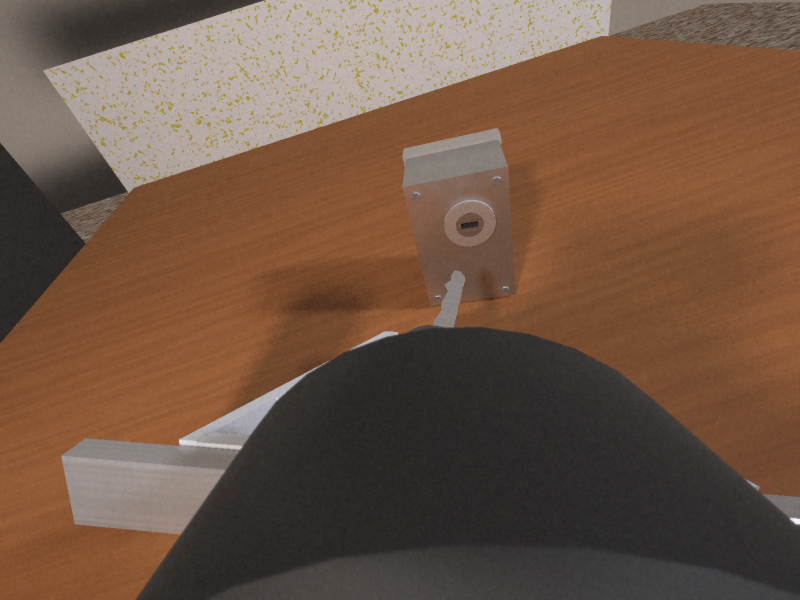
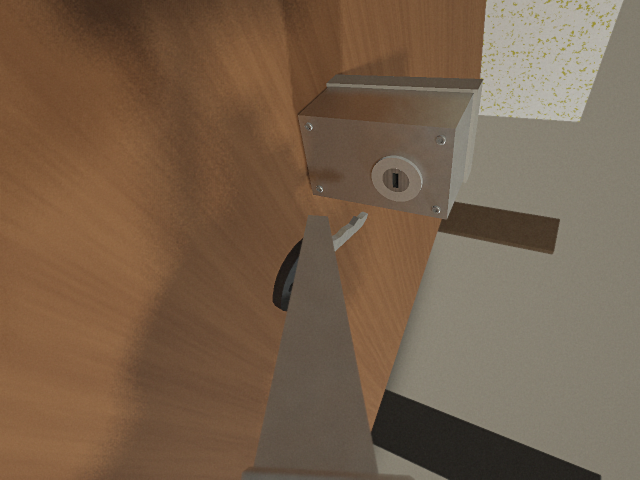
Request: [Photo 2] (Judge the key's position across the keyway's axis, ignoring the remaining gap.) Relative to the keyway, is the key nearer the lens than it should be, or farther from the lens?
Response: Nearer
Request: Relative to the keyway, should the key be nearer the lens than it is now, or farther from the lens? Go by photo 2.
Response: Farther
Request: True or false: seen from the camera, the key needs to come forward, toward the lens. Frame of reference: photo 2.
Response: False
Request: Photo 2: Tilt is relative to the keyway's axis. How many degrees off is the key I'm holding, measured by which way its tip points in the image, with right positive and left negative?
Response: 9°
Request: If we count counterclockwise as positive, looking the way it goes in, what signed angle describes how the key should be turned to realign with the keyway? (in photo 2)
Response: 14°
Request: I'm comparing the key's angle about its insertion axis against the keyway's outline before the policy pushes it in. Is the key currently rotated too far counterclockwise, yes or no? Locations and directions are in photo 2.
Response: No.
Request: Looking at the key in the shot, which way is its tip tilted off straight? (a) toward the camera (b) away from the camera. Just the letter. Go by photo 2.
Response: b
